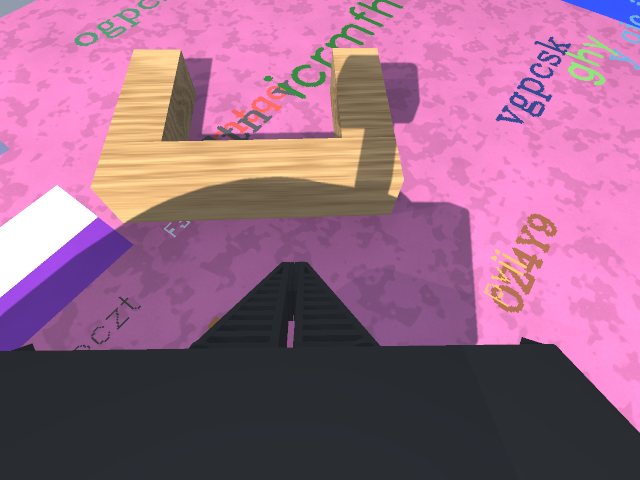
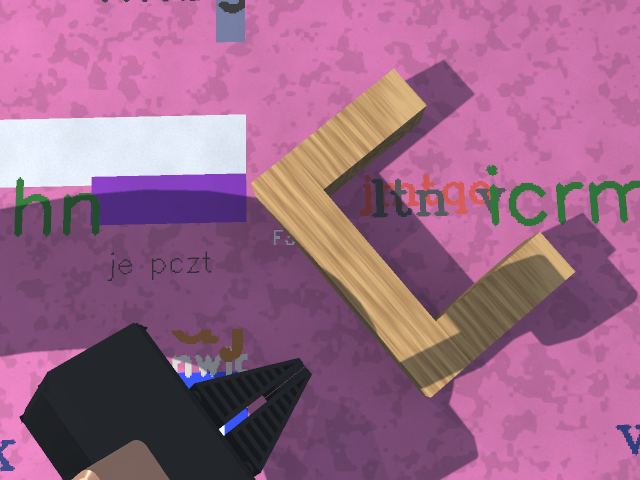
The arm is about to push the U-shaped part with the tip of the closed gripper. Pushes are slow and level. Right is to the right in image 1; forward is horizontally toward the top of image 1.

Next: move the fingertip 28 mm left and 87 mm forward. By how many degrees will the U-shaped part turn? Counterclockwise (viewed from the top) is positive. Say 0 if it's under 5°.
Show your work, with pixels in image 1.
The push goes from [294, 276] to [245, 112].
In image 1, it goes mostly up.
The center of mass is at [257, 144]. Projected to the push's height, it's at [256, 137].
The push's line passes through the center of mass.
Pushing up, through the center of mass, slides it with almost no turn.
Answer: 0
